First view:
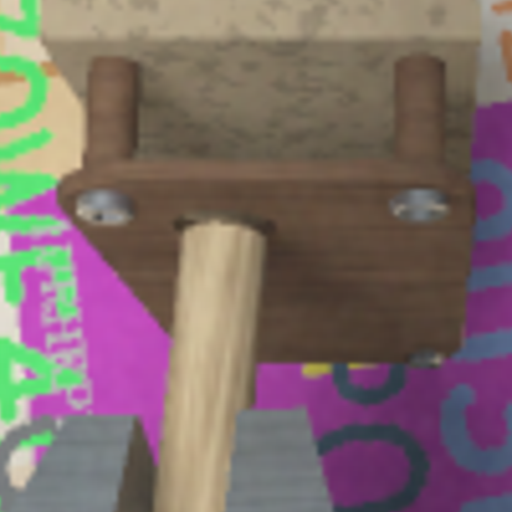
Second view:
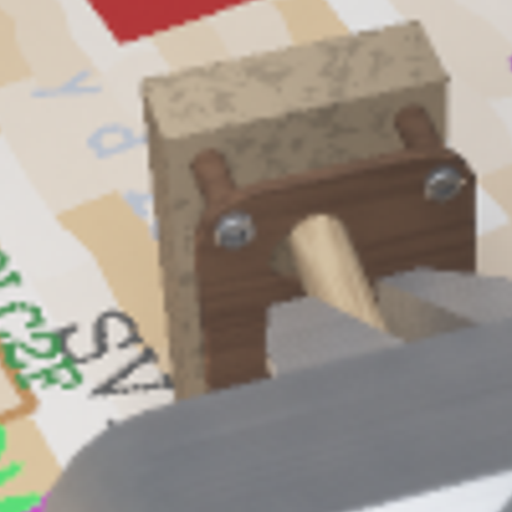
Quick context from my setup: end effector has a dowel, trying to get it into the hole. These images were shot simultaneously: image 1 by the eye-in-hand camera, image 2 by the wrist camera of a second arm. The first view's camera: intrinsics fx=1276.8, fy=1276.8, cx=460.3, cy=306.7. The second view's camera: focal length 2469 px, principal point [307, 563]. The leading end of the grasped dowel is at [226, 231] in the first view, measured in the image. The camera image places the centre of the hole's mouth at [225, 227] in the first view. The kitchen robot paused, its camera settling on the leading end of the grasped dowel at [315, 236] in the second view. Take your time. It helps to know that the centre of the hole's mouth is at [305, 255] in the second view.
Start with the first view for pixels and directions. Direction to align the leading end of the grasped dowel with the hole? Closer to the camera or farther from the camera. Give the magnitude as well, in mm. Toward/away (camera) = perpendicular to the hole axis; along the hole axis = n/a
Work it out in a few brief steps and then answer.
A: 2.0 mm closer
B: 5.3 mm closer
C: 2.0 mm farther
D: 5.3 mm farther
The first view: tip at [226, 231], hole at [225, 227]
The second view: tip at [315, 236], hole at [305, 255]
Let g be the gap along the axis, d the offset away from the first view's camera, and s the offset to the right in the first view
s ≈ 0.1 mm
In the first view it looks 0.4 mm out along the axis: 0.95 g + 0.31 d = 0.4
In the second view it looks 2.3 mm across the axis (right is positive): -0.42 d + 0.91 s = 2.3
Solving: g = 2.1 mm, d = -5.3 mm
Answer: D
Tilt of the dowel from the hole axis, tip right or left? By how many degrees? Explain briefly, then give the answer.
Tip at [226, 231]
20 mm back along its center line: [207, 430]
If it were straight, that would be at [219, 434]
The difference has a component of 12.6 px left
At about 10.95 px/mm, that's 12.6 / 10.95 = 1.2 mm
Its tail end leans asin(1.2 / 20) = 3° that way, so its tip points right
Answer: Right, 3°
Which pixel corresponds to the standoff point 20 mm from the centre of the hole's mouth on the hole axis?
[218, 421]
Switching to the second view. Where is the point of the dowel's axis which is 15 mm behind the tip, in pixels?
[342, 301]
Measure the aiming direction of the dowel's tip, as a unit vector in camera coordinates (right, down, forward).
[-0.24, -0.68, 0.70]
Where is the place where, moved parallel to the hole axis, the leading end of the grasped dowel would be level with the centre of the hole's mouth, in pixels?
[311, 225]
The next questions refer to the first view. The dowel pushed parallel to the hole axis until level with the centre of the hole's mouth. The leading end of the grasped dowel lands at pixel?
[227, 210]
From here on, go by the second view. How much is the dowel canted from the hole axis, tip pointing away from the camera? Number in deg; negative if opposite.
6
